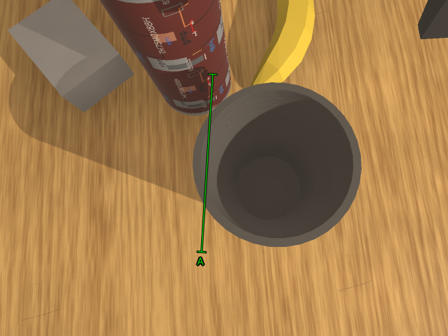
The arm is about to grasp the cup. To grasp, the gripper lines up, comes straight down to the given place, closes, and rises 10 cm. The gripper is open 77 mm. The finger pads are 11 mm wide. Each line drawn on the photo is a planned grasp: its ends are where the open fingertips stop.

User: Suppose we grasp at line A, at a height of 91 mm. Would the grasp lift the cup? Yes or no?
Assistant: No
